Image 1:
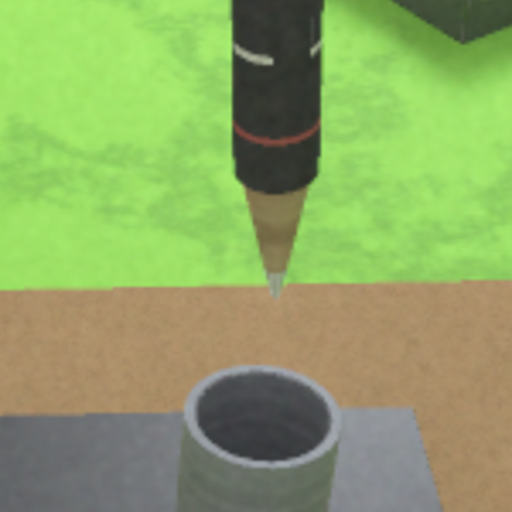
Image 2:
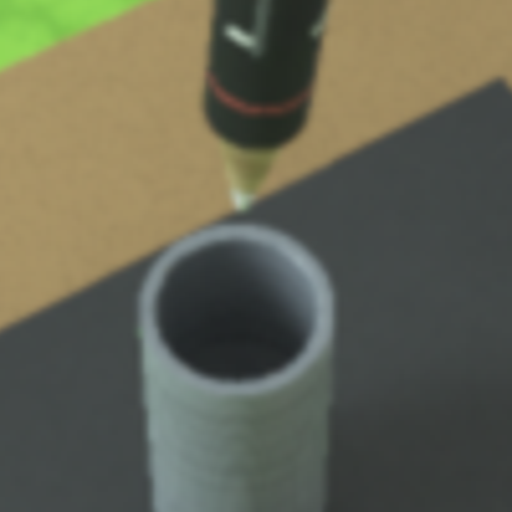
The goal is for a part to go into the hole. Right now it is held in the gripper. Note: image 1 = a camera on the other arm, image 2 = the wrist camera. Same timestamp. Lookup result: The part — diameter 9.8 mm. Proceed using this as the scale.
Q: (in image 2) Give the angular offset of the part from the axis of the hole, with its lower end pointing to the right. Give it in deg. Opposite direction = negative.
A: -4
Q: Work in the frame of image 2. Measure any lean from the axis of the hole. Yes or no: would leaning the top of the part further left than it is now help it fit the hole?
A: yes
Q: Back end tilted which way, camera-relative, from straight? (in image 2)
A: Toward the camera.
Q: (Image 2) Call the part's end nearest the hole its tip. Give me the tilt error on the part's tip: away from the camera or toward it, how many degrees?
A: Away from the camera, 4°
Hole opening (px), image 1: [262, 415]
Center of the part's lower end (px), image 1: [275, 296]
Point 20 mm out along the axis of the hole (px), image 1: [277, 290]
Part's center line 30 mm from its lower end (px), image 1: [276, 87]
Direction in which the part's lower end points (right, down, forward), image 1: [0.10, 0.73, 0.68]
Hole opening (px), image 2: [236, 307]
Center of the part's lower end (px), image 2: [242, 205]
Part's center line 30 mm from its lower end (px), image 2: [265, 39]
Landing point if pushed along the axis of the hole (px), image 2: [243, 307]
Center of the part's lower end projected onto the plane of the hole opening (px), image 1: [260, 418]
